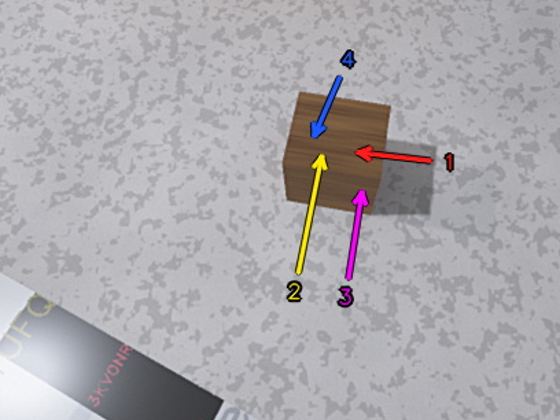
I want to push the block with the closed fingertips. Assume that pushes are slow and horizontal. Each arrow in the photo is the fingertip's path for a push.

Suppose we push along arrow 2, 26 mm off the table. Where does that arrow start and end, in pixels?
From (298, 272) to (321, 156)

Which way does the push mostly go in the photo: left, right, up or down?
up

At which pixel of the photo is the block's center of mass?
(336, 155)

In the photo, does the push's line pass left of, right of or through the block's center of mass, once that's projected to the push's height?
Left of it

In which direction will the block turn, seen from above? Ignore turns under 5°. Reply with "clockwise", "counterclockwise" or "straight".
clockwise
